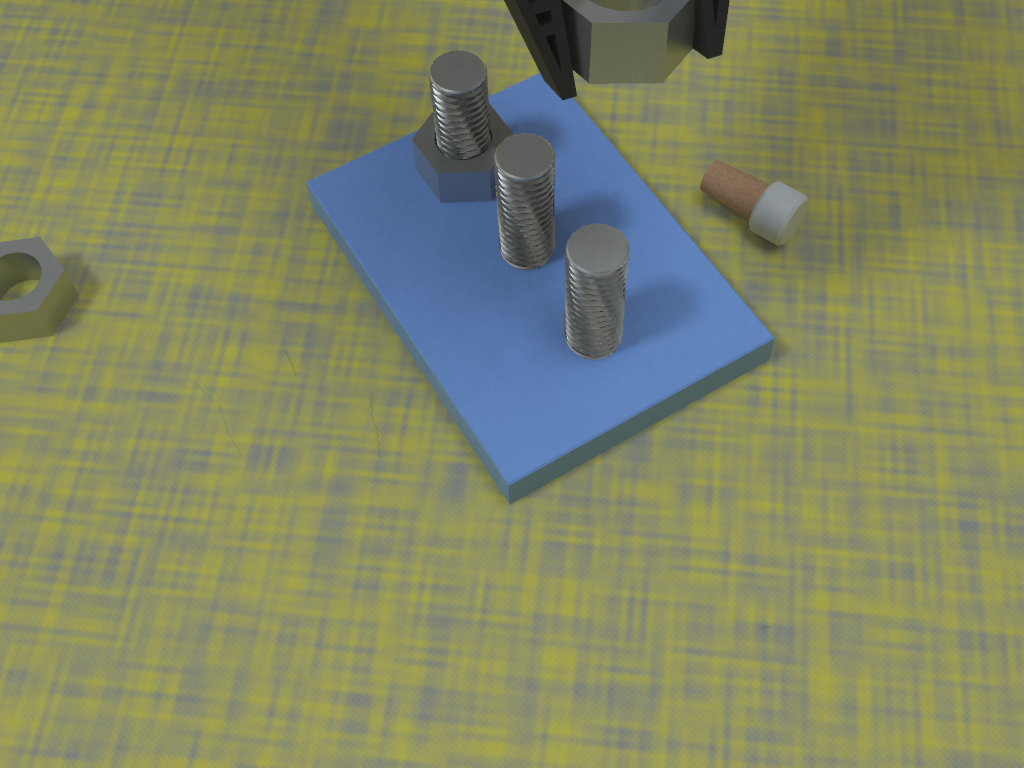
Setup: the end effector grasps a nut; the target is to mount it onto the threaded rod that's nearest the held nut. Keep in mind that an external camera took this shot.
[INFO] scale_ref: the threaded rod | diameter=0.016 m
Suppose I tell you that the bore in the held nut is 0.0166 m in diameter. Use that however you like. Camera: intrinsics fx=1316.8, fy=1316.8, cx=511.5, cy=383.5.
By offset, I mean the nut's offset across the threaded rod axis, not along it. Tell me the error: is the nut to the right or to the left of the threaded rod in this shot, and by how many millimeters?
To the right, 3 millimeters

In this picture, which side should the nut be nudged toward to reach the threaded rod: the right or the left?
It should be nudged toward the left.

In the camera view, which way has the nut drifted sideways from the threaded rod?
To the right

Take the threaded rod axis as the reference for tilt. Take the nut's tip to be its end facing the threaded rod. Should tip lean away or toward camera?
away

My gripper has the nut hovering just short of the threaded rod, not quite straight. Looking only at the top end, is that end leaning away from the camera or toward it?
Away from the camera.

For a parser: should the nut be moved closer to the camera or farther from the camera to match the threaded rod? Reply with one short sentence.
It should be moved closer to the camera.

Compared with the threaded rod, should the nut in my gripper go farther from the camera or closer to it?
It should go closer to the camera.
